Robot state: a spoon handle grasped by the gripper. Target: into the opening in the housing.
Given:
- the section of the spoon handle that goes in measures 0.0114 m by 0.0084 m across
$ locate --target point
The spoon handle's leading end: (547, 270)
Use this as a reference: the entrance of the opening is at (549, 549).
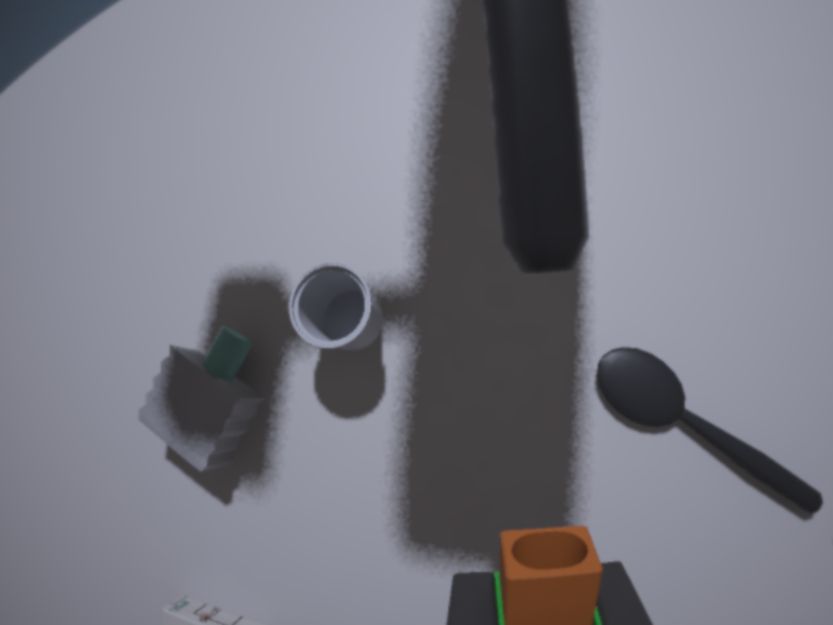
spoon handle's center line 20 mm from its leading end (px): (537, 116)
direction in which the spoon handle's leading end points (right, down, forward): [0.07, 0.99, 0.15]
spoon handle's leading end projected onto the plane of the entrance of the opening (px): (534, 564)
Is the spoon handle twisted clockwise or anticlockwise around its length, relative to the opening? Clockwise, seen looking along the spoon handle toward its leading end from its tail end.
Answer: anticlockwise
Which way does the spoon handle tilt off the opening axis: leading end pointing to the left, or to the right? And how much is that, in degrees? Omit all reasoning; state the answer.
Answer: 4 deg right
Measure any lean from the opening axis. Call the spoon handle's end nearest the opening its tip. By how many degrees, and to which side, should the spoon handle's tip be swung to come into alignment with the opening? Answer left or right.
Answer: 4 degrees, left
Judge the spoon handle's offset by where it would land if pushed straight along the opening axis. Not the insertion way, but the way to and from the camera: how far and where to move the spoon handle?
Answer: 4.1 mm farther from the camera
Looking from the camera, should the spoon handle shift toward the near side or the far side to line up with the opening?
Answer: Far side
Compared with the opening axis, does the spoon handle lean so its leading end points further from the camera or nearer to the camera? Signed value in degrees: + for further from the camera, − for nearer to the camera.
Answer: -3
